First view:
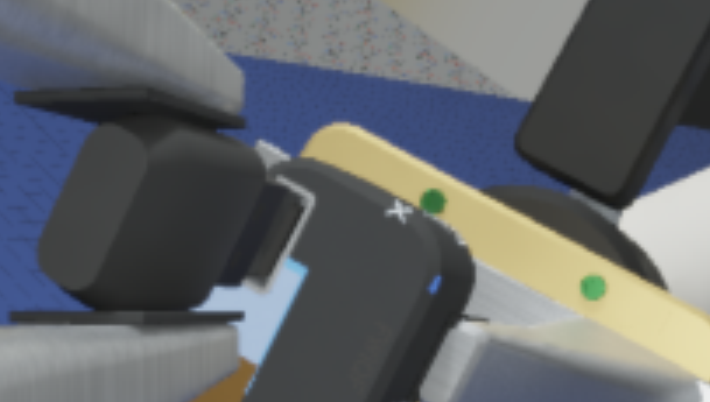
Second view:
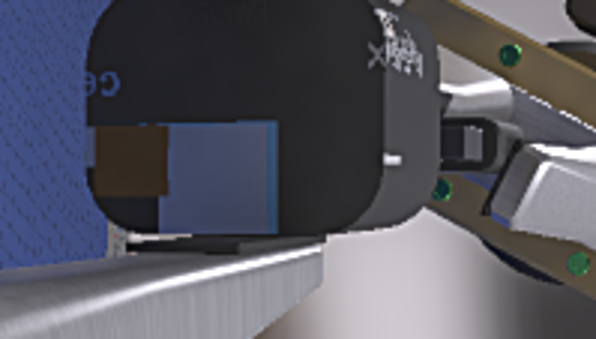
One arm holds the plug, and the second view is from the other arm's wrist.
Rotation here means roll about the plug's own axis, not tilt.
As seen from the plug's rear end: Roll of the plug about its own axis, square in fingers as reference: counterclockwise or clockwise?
clockwise

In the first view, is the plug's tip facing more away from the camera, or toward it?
away
